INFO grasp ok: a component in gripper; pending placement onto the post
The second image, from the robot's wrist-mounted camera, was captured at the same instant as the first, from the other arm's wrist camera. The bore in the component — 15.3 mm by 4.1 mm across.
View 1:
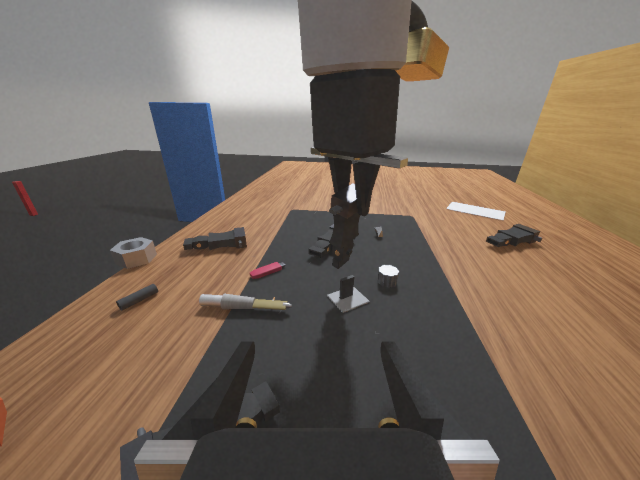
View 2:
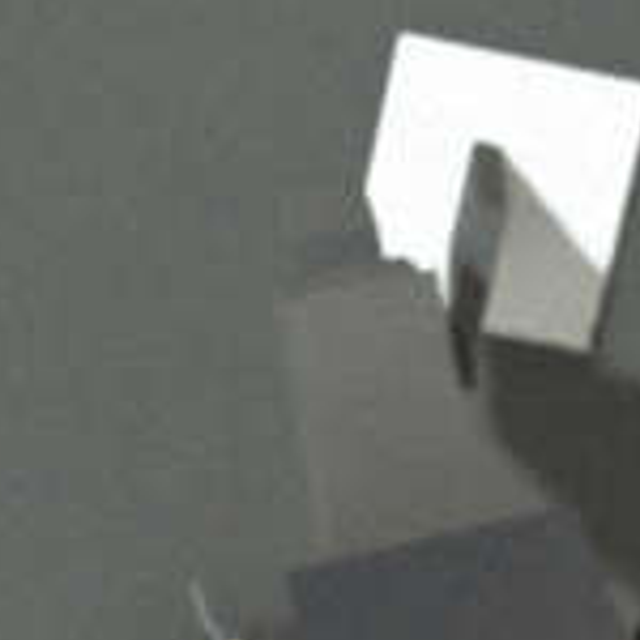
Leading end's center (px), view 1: x=340, y=262
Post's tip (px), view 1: x=347, y=277
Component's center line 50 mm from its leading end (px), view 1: x=346, y=221
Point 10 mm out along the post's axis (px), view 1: x=348, y=269
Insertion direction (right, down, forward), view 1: [-0.01, 0.88, 0.47]
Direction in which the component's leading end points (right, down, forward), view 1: [-0.06, 0.77, 0.63]
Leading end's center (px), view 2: x=338, y=274
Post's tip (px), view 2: x=477, y=274
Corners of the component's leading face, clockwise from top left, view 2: x=280, y=193, x=364, y=176, x=393, y=351, x=313, y=369
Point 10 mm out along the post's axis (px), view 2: x=478, y=312
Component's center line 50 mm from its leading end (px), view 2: x=425, y=595
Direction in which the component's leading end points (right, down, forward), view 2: [-0.20, -0.29, 0.93]
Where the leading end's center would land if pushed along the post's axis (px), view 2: x=343, y=239
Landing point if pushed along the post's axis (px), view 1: x=340, y=270
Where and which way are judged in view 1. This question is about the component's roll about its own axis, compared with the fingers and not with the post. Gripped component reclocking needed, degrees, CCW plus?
-7.7°
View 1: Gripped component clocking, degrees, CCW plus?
+7.7°
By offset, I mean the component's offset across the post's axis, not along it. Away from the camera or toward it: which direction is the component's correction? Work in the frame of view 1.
Toward the camera.
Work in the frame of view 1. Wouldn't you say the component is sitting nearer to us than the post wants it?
No
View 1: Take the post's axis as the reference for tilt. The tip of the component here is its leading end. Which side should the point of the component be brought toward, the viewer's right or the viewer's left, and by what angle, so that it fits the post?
The viewer's right, 4.1°
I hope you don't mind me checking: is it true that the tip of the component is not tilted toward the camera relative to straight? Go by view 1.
Yes
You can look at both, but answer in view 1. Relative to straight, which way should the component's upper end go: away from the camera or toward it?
Its upper end should go away from the camera.
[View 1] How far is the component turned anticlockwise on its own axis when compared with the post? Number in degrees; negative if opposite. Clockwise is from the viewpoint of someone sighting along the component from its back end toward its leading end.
20.6
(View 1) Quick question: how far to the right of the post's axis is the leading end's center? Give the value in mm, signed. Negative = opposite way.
-7.8
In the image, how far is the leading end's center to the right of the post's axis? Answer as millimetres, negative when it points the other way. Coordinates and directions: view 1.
-7.8
